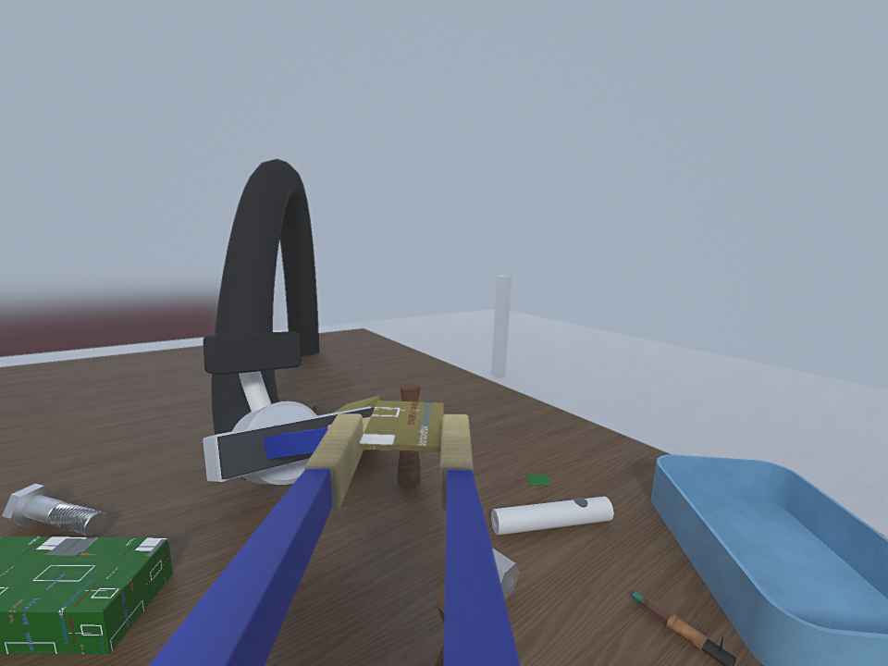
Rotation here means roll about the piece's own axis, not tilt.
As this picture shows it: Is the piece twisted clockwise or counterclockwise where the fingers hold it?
Clockwise
